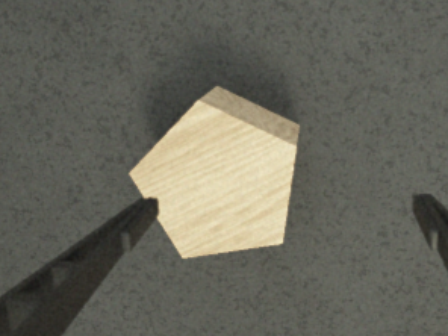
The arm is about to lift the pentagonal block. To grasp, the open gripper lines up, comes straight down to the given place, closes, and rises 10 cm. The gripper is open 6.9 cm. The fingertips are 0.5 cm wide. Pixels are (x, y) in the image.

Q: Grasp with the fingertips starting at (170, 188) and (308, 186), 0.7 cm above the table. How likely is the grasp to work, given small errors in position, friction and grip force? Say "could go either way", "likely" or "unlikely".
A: could go either way
